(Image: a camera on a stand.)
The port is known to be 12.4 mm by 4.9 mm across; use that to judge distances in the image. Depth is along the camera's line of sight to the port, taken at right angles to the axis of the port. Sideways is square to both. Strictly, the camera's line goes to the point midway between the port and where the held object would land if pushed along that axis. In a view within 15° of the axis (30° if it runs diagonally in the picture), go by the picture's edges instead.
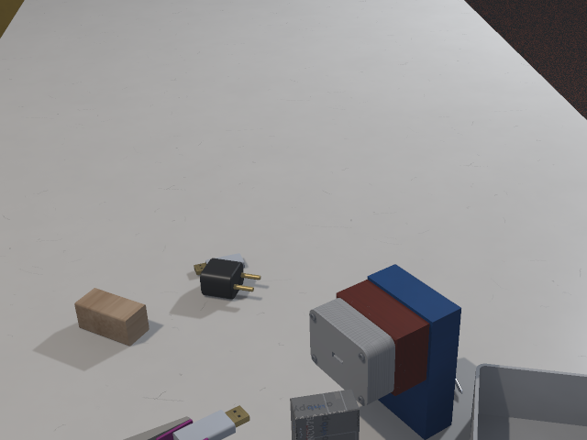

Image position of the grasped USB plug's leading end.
[244, 412]
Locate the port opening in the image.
[337, 358]
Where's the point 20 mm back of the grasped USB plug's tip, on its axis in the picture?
[217, 426]
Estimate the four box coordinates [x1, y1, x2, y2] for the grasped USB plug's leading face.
[239, 404, 250, 420]
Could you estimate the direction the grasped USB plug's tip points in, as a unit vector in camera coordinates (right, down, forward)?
[0.82, -0.31, 0.48]
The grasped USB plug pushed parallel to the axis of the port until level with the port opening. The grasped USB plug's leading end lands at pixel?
[337, 367]
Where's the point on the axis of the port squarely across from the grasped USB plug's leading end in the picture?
[244, 404]
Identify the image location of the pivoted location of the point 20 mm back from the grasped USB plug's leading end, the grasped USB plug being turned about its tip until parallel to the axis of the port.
[217, 426]
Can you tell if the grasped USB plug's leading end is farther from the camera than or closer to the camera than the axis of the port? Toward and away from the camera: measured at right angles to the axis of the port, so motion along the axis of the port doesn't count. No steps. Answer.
farther
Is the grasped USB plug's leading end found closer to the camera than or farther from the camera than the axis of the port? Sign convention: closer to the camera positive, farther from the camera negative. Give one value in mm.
-5
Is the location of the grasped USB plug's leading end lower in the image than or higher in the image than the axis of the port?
lower
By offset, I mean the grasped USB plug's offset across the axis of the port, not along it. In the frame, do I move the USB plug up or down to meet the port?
up
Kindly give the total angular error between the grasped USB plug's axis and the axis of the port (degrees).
0
